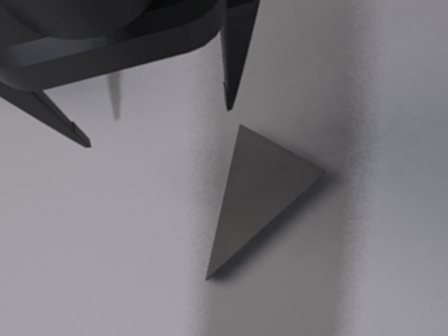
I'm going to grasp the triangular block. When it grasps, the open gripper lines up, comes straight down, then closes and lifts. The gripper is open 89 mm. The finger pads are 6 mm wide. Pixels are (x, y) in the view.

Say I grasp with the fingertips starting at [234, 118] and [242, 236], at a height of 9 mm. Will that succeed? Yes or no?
No
